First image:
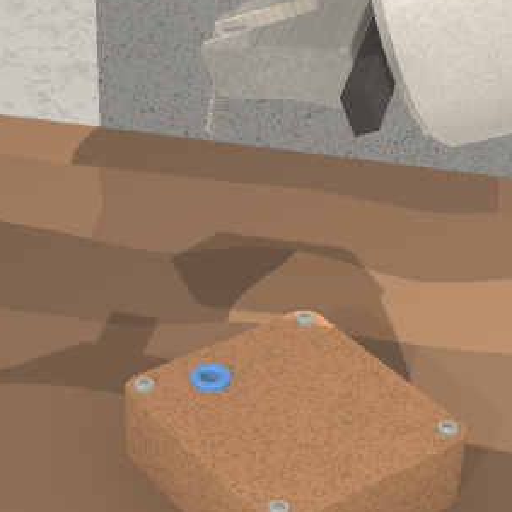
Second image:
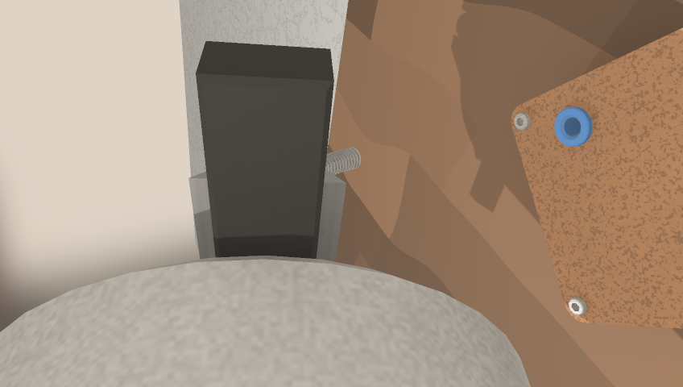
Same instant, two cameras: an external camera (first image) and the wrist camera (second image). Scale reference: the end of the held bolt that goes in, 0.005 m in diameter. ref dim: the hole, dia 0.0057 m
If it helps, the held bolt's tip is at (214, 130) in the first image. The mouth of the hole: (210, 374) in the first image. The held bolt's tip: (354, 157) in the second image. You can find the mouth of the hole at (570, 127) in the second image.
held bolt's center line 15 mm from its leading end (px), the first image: (225, 75)
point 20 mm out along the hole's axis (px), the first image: (211, 315)
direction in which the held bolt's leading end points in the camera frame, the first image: [-0.17, 0.74, 0.65]
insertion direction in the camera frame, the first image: [-0.01, 0.76, 0.65]
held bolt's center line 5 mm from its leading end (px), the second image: (337, 162)
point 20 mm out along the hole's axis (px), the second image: (521, 137)
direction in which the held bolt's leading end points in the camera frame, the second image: [0.79, -0.26, 0.56]
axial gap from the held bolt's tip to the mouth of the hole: 73 mm
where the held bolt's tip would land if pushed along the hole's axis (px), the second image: (571, 116)
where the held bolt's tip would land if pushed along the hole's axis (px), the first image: (209, 367)
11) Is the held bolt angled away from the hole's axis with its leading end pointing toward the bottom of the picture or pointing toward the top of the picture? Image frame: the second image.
up
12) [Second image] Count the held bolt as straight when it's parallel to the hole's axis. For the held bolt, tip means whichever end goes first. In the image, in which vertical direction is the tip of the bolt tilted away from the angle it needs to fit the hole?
Up
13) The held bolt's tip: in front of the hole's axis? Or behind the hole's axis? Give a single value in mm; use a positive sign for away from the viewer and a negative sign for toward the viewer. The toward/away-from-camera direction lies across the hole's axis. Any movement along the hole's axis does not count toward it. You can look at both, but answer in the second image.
-1
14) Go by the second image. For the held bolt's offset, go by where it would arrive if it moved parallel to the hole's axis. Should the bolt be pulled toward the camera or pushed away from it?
pushed
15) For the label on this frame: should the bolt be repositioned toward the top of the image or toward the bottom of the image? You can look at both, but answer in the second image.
Bottom
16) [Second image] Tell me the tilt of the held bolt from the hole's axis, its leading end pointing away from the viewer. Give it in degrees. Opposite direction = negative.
+8
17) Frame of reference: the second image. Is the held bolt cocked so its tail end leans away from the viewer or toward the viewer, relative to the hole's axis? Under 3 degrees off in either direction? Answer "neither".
toward
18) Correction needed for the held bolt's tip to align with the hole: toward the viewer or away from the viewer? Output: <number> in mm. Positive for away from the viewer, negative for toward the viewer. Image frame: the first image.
-3
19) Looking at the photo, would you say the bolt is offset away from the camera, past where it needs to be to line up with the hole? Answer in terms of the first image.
Yes
